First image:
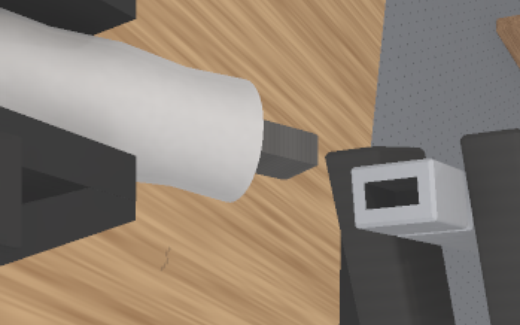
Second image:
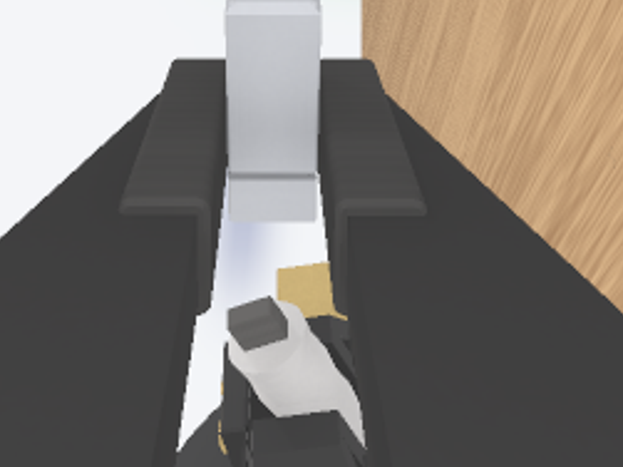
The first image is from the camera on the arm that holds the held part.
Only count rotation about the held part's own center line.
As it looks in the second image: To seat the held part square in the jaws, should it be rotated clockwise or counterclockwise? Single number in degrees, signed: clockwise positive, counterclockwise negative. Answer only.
0.0
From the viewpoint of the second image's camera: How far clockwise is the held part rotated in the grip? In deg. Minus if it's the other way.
0.0
